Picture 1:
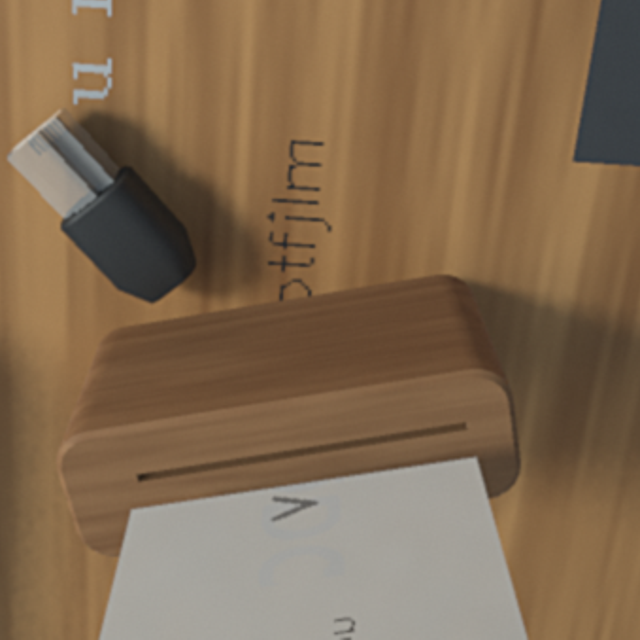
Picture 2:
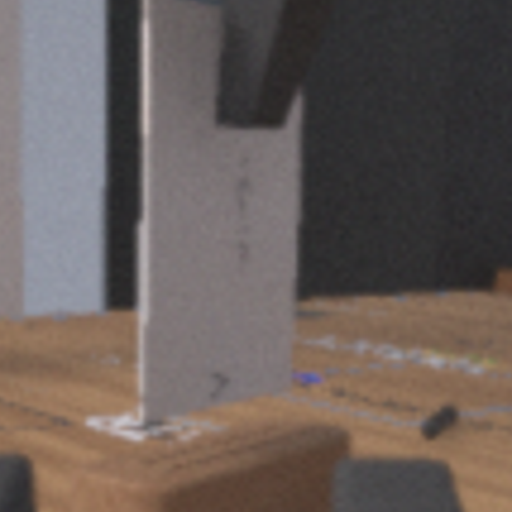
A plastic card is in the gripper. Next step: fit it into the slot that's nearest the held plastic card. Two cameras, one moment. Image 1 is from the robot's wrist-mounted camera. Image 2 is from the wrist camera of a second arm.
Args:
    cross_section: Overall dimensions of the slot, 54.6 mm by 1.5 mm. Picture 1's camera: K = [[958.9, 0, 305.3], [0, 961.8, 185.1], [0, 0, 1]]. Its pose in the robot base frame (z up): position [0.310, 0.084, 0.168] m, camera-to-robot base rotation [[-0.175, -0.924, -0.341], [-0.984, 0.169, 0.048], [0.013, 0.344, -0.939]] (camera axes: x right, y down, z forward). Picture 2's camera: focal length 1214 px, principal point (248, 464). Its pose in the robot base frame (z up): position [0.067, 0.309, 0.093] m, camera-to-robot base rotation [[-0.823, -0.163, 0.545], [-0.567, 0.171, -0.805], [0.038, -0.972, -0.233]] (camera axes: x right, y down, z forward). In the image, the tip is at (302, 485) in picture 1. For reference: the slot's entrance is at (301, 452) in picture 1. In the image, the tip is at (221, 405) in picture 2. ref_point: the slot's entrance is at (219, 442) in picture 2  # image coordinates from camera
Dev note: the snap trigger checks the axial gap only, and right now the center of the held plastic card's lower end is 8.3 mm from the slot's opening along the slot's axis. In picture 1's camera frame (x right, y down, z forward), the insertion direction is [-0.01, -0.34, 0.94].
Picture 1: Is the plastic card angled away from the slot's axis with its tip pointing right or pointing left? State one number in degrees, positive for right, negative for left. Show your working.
Tip at (302, 485)
20 mm back along its center line: (303, 580)
If it were straight, that would be at (304, 579)
The difference has a component of 1.1 px left
At about 7.41 px/mm, that's 1.1 / 7.41 = 0.1 mm
Its tail end leans asin(0.1 / 20) = 0° that way
=> 0
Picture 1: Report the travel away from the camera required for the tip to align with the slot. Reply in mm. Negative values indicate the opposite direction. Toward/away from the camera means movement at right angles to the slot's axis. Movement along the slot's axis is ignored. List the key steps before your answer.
Picture 1: tip at (302, 485), slot at (301, 452)
Picture 2: tip at (221, 405), slot at (219, 442)
Let g be the gap along the axis, d the offset away from picture 1's camera, and s the offset to the right in picture 1
s ≈ 0.2 mm
In picture 1 it looks 4.9 mm out along the axis: 0.58 g + 0.81 d = 4.9
In picture 2 it looks 8.1 mm out along the axis: 0.98 g - 0.15 d + 0.15 s = 8.1
Solving: g = 8.3 mm, d = 0.1 mm
=> -0.1
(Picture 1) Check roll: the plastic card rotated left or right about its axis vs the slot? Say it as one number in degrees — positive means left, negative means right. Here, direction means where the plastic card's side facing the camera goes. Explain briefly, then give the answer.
Across its tip, its midline runs from (141, 509) to (467, 460)
Matched to the slot, that would run from (141, 509) to (467, 460)
So it's rolled about 0°
=> 0
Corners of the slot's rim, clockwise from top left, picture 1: (141, 473), (462, 422), (463, 430), (143, 481)
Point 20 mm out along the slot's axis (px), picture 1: (302, 537)
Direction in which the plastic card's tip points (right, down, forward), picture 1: [-0.01, -0.34, 0.94]
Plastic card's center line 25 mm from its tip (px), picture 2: (224, 289)
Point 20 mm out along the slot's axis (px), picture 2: (222, 351)
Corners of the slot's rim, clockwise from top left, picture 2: (138, 463), (282, 424), (288, 425), (144, 464)
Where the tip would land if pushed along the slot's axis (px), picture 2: (220, 442)
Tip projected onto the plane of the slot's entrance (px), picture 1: (302, 452)
